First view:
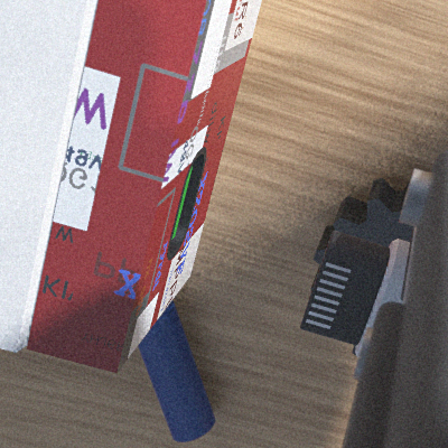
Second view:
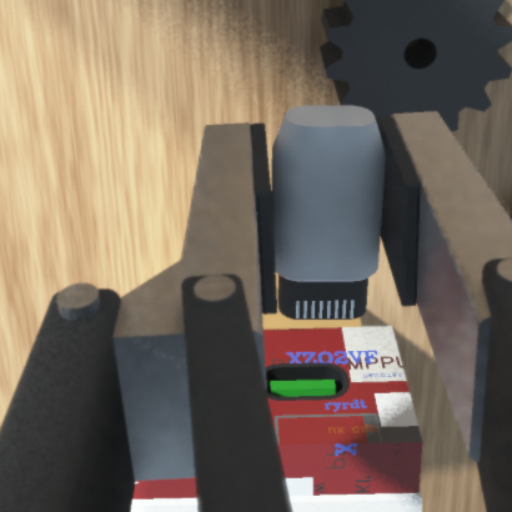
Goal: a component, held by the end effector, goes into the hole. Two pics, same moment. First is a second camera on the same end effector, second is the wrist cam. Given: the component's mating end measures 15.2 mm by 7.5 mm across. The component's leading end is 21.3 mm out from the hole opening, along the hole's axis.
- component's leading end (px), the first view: (316, 279)
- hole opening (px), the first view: (187, 203)
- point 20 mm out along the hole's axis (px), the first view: (319, 242)
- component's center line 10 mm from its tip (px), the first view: (382, 299)
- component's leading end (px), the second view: (322, 307)
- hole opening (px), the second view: (302, 381)
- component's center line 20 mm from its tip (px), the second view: (326, 204)
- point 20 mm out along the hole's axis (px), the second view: (302, 293)
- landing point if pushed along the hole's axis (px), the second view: (321, 403)
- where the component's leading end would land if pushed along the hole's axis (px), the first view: (168, 236)

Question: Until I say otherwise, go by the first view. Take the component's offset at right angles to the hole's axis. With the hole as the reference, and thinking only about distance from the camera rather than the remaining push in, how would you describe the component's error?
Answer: Closer to the camera than the target

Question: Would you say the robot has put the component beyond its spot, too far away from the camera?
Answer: No

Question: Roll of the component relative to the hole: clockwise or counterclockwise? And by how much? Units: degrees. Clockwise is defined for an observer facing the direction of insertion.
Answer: counterclockwise, 1 deg

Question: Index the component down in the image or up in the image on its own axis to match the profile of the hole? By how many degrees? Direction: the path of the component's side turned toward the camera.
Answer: up, 1 deg

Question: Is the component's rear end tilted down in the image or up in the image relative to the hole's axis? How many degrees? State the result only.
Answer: down, 1 deg

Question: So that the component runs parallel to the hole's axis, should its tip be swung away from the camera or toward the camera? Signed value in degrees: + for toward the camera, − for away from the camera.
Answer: -2

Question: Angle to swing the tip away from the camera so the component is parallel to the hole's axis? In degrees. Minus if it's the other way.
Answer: 2

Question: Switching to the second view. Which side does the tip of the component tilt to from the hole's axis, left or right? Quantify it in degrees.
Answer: left, 2 deg
